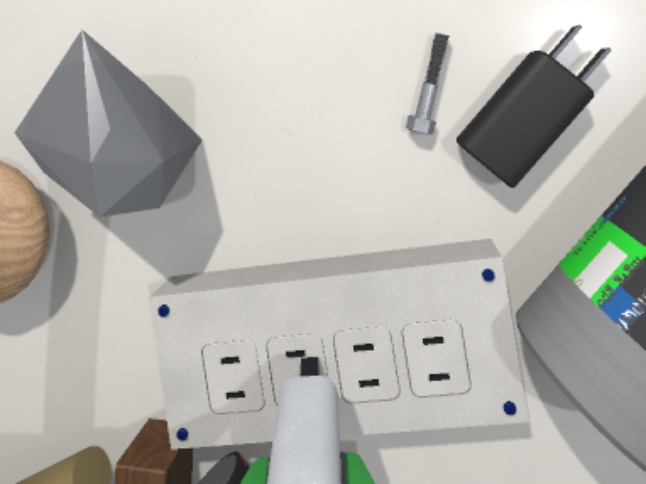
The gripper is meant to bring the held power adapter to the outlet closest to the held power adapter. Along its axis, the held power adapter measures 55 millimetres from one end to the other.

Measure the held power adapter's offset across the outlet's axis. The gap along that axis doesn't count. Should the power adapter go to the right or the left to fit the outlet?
It should go to the left.

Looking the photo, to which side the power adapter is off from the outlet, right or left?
Right

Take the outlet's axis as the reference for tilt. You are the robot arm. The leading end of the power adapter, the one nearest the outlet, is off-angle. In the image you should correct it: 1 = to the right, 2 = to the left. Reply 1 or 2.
1

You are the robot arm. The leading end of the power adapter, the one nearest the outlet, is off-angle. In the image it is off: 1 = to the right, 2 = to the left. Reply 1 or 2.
2

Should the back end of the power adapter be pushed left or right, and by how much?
Left, 10°

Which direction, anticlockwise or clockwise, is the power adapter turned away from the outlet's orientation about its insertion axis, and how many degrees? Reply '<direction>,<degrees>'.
clockwise,8

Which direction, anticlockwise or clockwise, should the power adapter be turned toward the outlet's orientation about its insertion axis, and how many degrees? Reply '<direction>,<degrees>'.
anticlockwise,8

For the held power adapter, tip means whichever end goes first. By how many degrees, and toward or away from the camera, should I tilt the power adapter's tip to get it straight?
2 degrees, away from the camera.
